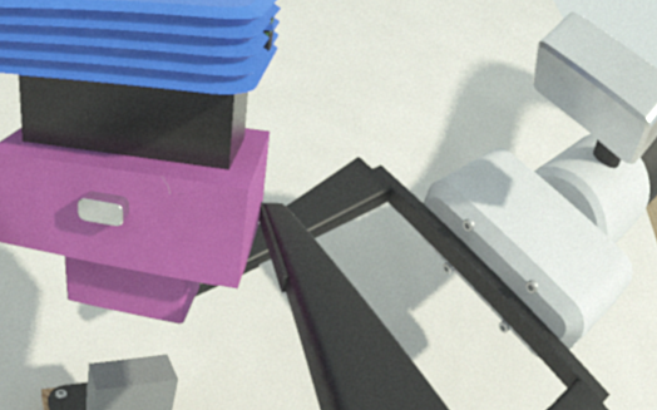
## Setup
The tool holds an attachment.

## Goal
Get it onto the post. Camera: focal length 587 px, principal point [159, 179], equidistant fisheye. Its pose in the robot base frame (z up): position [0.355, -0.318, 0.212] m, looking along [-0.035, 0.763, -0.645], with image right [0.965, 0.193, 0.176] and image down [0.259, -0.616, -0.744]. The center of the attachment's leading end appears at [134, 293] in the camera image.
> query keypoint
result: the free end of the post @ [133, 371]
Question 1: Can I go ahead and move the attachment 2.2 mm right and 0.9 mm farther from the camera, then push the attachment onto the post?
Not yet. Tilt the attachment's back end 5 degrees right and 2 degrees closer to the camera, pivoting on its leading end. Turn it 34 degrees counterclockwise, as seen from its back end. Then make that move, and slide it straight on.

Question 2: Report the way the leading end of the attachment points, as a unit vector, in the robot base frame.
[0.20, -0.25, -0.95]

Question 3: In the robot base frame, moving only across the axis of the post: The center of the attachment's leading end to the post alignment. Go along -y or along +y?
+y

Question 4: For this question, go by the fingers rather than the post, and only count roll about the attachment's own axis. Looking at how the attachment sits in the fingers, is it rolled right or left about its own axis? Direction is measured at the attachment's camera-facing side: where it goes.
left

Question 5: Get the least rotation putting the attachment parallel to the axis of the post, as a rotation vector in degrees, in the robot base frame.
[2, 5, -1]

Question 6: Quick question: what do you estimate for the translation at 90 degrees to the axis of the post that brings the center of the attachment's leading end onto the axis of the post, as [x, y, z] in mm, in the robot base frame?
[2.1, 1.1, 0.0]
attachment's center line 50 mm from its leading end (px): [134, 110]
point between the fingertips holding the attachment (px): [132, 205]
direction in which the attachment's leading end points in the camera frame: [-0.02, 0.91, 0.42]
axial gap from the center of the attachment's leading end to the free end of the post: 30.1 mm
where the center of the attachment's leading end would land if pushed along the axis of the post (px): [125, 372]
